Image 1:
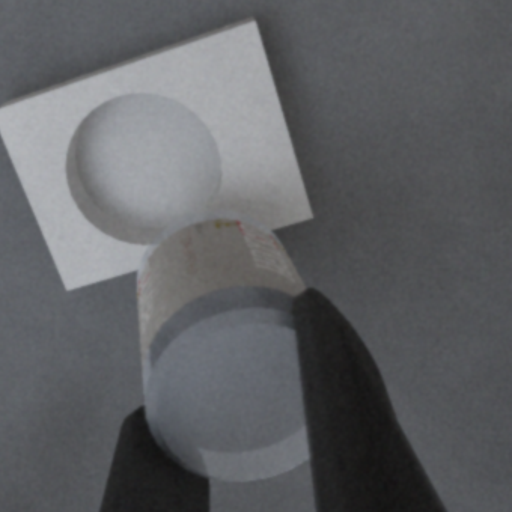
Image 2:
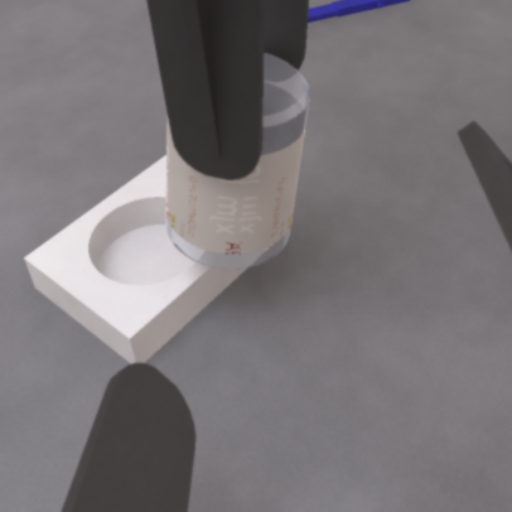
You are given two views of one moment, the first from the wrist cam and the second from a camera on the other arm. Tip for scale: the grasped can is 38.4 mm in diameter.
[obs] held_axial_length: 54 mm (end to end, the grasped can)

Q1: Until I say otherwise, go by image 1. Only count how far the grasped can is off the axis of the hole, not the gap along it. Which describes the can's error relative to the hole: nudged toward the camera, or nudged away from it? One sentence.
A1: It's nudged away from the camera.
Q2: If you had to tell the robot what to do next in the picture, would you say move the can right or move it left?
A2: I'd say move it left.
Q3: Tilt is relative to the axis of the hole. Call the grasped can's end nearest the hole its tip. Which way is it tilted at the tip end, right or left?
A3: left
